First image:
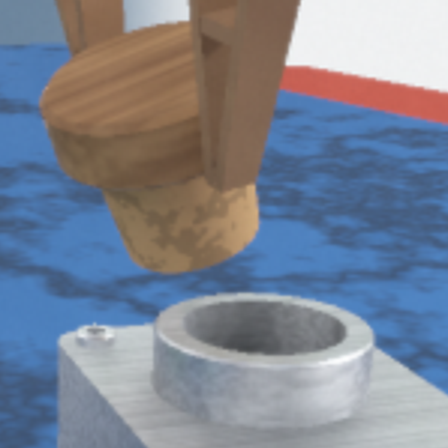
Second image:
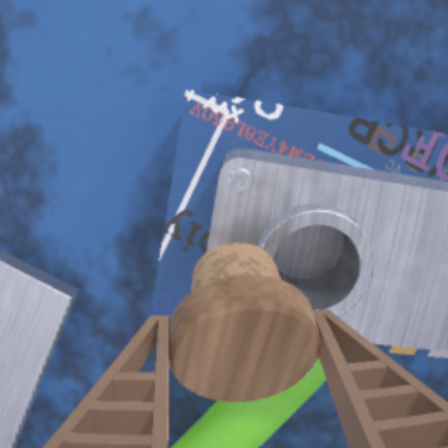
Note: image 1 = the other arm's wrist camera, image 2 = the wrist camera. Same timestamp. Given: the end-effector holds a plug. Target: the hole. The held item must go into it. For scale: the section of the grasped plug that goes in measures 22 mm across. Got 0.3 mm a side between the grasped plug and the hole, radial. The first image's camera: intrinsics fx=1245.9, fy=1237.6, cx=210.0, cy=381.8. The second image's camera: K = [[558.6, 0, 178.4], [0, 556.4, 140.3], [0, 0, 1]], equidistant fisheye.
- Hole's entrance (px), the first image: [264, 326]
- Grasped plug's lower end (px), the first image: [192, 233]
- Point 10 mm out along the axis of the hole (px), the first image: [269, 255]
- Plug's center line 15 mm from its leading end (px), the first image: [168, 144]
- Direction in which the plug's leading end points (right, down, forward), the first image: [0.22, 0.75, 0.62]
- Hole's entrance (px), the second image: [316, 268]
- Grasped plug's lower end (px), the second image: [234, 276]
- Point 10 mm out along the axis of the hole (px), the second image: [321, 281]
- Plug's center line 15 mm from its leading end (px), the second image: [240, 320]
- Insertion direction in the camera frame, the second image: [0.12, -0.08, 0.99]
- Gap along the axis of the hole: 8.0 mm
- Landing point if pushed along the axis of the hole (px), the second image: [235, 266]
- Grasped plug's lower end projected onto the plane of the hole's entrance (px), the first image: [190, 284]
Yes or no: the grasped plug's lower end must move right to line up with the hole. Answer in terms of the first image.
Yes
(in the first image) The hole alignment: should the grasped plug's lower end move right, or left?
Right
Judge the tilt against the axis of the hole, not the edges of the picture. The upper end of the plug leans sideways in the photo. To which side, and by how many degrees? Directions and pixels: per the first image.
Left, 15°
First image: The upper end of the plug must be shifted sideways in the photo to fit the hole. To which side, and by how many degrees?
Right, 15°
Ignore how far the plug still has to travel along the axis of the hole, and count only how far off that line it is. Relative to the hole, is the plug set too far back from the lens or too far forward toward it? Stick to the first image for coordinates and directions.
Too far back from the lens, 17.2 mm.
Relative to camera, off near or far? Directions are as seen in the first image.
Far
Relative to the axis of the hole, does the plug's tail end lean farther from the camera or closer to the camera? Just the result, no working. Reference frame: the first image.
Closer
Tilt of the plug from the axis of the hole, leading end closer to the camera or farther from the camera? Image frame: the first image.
Farther
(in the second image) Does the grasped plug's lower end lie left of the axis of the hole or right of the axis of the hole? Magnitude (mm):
19.8 mm left
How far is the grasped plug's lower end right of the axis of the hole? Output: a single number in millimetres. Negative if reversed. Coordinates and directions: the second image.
-19.8
